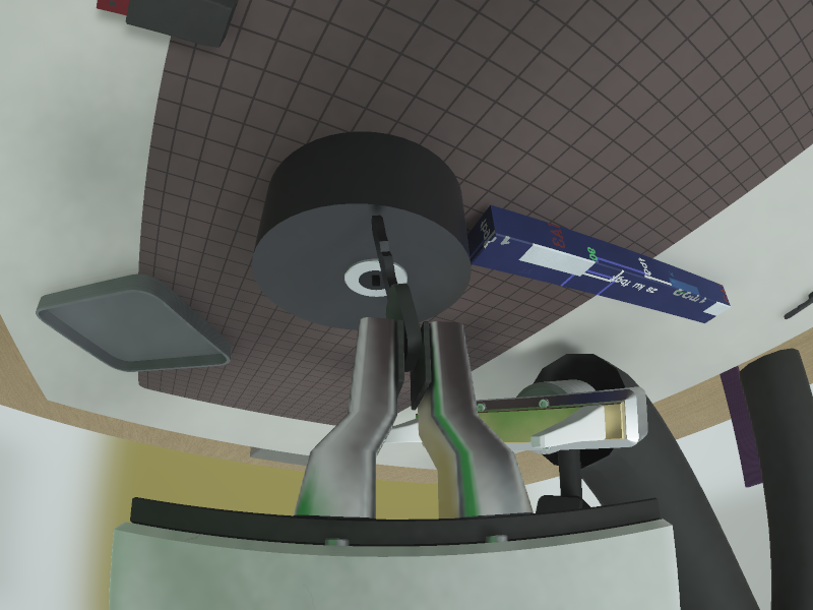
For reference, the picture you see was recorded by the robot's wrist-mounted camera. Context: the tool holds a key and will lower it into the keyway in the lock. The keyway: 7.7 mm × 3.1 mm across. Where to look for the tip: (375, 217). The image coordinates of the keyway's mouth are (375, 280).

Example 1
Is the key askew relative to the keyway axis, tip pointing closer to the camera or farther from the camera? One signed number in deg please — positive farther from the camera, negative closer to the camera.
-0.3
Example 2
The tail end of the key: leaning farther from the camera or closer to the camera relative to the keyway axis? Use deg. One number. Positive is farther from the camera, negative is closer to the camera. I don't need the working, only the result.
0.3
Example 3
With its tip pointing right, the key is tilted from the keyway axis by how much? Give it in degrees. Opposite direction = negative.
-11.4
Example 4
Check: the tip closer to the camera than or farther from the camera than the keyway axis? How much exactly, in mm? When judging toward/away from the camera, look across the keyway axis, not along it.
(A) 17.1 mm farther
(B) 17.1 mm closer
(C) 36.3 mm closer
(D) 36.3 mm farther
C
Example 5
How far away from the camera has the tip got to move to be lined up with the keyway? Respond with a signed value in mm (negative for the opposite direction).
36.3
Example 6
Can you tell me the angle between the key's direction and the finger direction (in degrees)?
11.4 degrees
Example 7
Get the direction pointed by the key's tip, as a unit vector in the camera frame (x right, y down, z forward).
[-0.21, -0.85, 0.48]
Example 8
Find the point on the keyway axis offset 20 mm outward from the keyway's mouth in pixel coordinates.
(375, 326)
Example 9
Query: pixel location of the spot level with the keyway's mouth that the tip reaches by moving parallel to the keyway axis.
(375, 216)
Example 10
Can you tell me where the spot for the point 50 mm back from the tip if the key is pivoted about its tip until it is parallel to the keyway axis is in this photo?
(372, 364)
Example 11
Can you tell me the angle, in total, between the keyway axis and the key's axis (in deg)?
11.4 degrees
